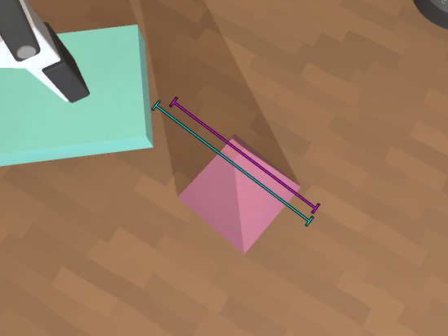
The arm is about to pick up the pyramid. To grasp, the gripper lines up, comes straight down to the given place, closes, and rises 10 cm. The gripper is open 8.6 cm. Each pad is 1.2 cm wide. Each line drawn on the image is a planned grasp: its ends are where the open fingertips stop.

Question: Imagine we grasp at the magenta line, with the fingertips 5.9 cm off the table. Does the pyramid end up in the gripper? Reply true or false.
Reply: true
